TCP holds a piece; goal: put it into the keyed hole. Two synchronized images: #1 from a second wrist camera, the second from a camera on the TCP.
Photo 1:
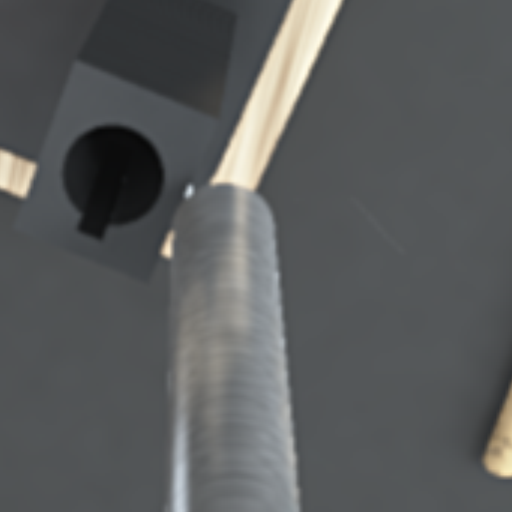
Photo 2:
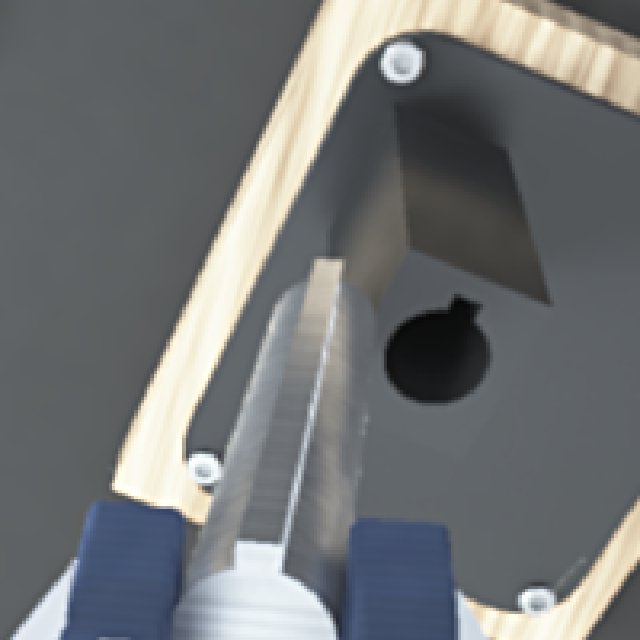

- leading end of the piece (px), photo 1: (222, 229)
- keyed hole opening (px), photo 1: (112, 175)
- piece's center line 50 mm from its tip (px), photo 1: (230, 473)
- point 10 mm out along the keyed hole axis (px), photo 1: (103, 202)
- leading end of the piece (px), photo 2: (324, 327)
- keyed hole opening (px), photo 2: (436, 358)
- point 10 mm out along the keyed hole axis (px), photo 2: (441, 395)
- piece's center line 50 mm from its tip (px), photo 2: (288, 483)
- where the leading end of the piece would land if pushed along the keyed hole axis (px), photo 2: (324, 314)
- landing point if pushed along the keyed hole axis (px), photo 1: (223, 219)
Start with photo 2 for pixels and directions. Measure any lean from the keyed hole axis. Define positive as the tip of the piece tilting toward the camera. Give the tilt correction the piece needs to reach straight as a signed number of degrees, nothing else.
8
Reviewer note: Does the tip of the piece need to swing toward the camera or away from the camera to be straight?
The tip needs to swing 8° toward the camera.
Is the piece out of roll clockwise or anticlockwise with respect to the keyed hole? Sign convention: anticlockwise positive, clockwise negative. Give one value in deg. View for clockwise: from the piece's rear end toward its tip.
21
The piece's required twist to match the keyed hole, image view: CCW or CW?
CW
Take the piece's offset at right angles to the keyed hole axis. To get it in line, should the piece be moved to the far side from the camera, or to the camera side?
To the far side from the camera, 6.8 mm.
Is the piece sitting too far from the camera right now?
No
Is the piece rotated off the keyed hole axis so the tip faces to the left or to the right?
right
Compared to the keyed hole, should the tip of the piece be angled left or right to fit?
Left.
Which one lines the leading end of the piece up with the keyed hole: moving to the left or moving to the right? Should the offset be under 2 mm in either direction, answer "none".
right
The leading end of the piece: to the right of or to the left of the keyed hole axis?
left
